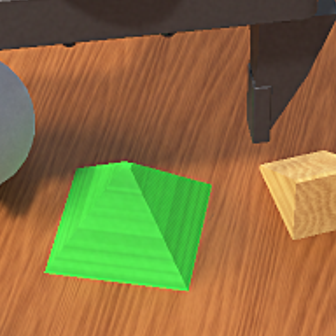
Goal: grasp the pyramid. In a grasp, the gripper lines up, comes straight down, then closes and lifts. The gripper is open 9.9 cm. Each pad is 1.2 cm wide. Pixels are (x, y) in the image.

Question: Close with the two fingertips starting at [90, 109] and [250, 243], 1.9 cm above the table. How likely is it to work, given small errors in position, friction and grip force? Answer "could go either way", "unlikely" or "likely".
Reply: unlikely
